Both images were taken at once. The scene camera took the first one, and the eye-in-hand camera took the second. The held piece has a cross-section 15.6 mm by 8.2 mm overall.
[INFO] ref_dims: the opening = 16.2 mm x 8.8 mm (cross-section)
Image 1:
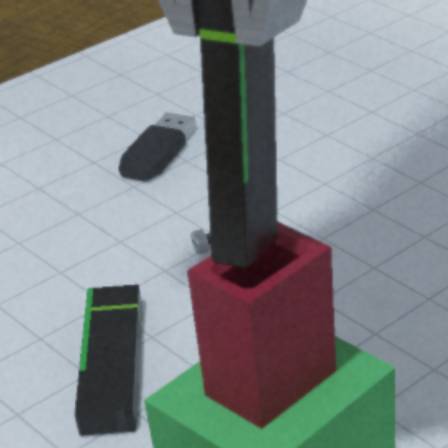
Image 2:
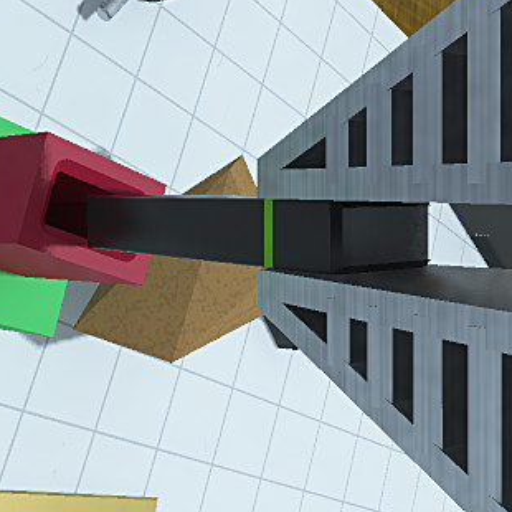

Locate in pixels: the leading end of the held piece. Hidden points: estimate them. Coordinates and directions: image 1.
[245, 252]
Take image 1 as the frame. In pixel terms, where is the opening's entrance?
[259, 258]
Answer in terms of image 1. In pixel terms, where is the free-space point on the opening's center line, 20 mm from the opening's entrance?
[252, 176]
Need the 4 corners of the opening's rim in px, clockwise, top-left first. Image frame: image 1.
[217, 268], [270, 233], [301, 248], [248, 284]
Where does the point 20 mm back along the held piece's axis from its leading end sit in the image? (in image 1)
[242, 160]
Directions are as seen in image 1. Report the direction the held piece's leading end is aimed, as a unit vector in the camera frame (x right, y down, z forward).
[-0.02, 0.83, 0.55]
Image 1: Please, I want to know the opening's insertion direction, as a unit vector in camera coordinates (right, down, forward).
[0.02, 0.73, 0.68]
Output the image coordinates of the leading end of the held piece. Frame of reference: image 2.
[128, 220]
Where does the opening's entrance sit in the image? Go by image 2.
[97, 212]
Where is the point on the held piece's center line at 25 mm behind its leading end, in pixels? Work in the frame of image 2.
[217, 225]
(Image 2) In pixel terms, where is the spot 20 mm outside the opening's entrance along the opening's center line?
[182, 211]
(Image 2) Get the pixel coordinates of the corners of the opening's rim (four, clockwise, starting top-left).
[64, 169], [141, 201], [128, 251], [49, 223]
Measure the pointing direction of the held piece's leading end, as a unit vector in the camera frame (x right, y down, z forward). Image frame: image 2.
[-0.64, -0.01, 0.77]
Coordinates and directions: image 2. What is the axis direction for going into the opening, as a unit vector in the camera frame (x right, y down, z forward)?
[-0.76, 0.02, 0.65]
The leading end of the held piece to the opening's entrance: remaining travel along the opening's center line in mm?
3.4 mm
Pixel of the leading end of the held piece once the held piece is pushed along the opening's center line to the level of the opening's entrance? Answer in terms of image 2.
[115, 220]
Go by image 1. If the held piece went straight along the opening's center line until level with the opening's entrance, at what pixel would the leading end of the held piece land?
[246, 266]
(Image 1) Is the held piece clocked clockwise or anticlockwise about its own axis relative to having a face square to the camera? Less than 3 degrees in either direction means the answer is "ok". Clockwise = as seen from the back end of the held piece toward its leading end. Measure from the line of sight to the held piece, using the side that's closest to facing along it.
Clockwise
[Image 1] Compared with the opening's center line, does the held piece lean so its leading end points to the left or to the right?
Left
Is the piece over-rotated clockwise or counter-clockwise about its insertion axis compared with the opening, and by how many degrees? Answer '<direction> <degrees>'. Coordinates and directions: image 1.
counter-clockwise 19.1
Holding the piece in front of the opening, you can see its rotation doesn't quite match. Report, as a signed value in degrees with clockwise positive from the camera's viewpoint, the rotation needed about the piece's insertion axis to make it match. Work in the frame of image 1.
+19.1 degrees
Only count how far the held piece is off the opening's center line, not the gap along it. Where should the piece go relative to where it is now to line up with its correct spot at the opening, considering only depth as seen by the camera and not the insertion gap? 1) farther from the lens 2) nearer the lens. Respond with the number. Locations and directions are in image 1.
1
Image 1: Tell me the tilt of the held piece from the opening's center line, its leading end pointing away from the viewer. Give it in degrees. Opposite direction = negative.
-9.3
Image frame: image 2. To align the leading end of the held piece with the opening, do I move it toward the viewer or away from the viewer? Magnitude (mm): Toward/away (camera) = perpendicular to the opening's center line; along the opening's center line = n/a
3.5 mm toward
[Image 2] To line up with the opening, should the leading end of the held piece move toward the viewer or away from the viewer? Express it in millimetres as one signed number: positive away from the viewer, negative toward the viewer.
-3.5
